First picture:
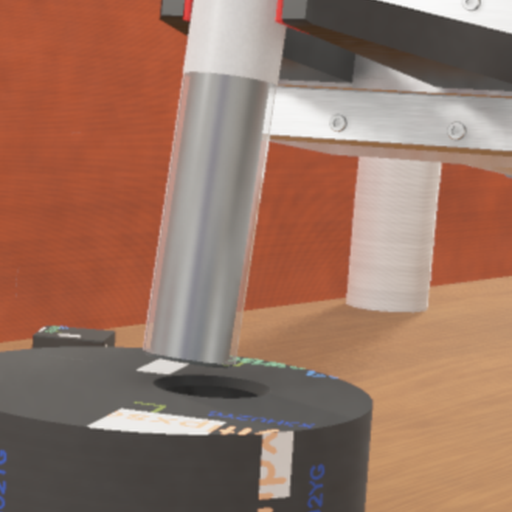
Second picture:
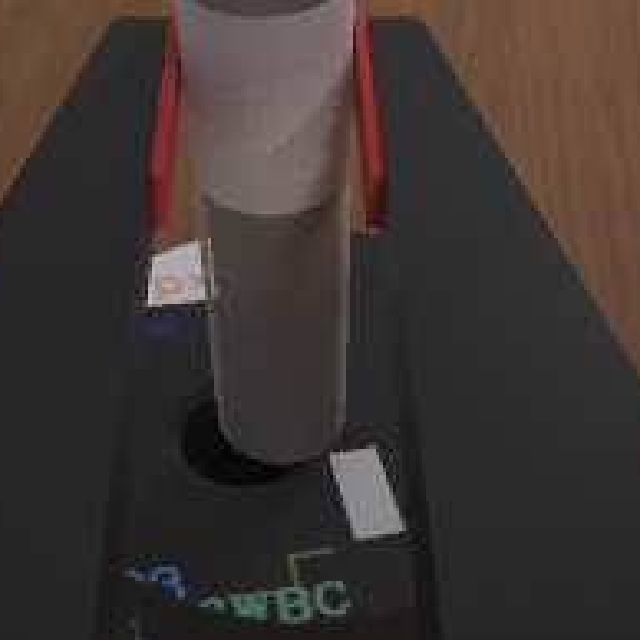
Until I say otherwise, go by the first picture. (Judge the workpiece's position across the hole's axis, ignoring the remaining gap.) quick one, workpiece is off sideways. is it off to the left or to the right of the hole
to the left

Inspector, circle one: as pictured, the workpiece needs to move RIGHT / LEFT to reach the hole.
Right

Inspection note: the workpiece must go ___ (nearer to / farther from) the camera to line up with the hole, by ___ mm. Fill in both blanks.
Nearer to, 3.0 mm

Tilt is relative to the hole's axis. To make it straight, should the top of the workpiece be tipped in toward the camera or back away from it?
It should be tipped 6 degrees in toward the camera.

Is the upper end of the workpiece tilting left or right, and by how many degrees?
Right, 5 degrees

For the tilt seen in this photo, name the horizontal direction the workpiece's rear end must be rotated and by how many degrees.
Left, 5°

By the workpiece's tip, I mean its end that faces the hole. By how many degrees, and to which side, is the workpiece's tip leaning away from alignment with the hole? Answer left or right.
5 degrees, left
